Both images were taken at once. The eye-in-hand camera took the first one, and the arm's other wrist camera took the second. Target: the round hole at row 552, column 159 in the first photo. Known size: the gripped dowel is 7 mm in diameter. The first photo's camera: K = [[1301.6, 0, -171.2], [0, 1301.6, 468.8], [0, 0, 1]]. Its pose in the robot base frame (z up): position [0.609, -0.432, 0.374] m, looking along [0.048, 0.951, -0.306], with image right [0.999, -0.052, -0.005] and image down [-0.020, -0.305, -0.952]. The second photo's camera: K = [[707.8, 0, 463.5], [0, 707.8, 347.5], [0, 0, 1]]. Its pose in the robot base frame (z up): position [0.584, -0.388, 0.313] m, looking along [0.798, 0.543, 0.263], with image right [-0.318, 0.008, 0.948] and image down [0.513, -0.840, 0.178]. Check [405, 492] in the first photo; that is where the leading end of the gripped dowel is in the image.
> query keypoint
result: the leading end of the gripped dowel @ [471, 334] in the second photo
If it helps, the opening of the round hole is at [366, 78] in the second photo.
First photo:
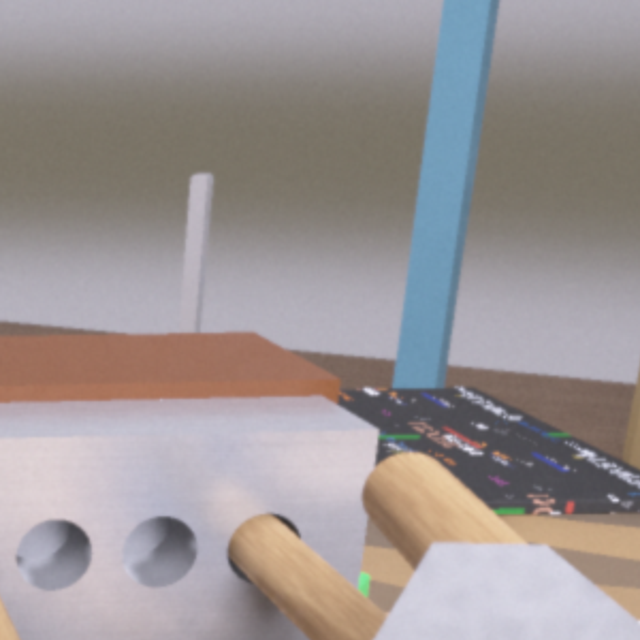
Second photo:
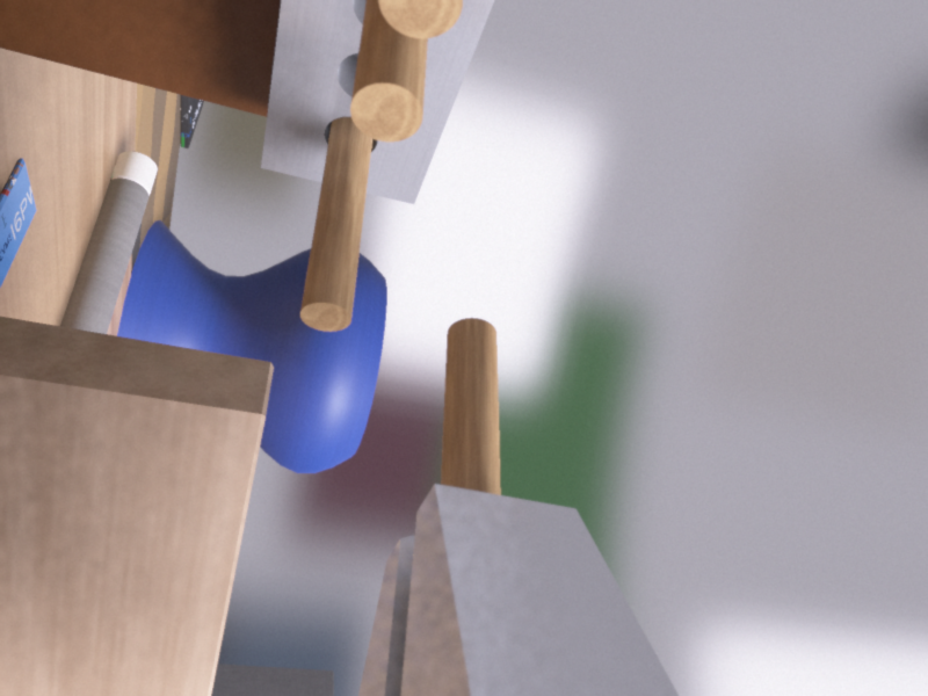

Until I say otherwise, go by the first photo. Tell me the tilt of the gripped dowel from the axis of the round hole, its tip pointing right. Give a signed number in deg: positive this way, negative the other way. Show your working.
Tip at [405, 492]
10 mm back along its center line: [452, 540]
If it were straight, that would be at [469, 535]
The difference has a component of 15.9 px left
At about 12.83 px/mm, that's 15.9 / 12.83 = 1.2 mm
Its tail end leans asin(1.2 / 10) = 7° that way, so its tip points right
Answer: 7

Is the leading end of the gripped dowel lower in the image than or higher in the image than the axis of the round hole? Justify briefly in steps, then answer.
Tip at [405, 492], round hole at [159, 552]
Gap along the axis ≈ 37.6 mm
Pushed straight in, it lands at [239, 382]
Its miss has a component of 168.7 px up in the image
Scale that way ≈ 8.51 px/mm
Offset = 168.7 / 8.51 = 19.8 mm
Answer: higher

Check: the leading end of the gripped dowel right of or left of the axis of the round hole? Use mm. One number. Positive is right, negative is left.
7.4

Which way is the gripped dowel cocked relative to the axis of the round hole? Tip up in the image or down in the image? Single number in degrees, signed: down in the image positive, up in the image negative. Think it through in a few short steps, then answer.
Tip at [405, 492]
10 mm back along its center line: [452, 540]
If it were straight, that would be at [469, 535]
The difference has a component of 5.7 px down in the image
At about 12.55 px/mm, that's 5.7 / 12.55 = 0.5 mm
Its tail end leans asin(0.5 / 10) = 3° that way, so its tip points up in the image
Answer: -3
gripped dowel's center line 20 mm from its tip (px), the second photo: [470, 458]
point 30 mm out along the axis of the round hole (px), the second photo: [346, 227]
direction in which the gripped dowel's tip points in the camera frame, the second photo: [0.01, -0.77, 0.64]
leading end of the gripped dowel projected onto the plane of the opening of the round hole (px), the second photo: [473, 147]

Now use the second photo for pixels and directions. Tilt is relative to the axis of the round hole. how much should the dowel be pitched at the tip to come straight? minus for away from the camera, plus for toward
+8°
